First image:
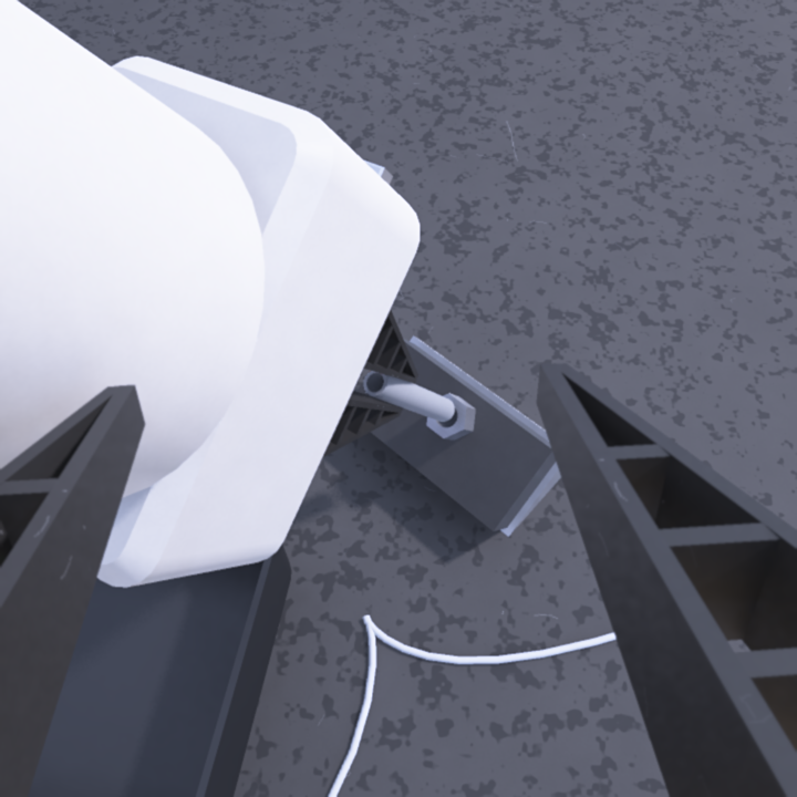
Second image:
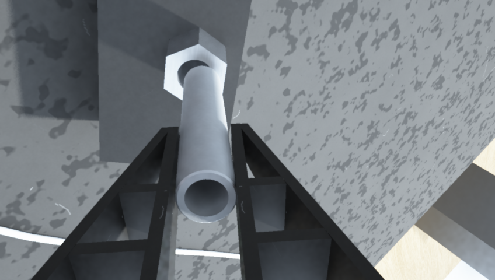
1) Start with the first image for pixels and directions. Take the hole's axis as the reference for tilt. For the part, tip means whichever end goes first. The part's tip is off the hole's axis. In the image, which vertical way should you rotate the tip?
Up
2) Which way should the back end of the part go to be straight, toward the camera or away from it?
Toward the camera, by 7°.
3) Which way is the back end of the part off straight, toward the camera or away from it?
Away from the camera, by 7°.
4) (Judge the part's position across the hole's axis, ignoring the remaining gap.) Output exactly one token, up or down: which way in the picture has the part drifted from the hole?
up
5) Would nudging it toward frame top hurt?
Yes
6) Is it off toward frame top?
Yes
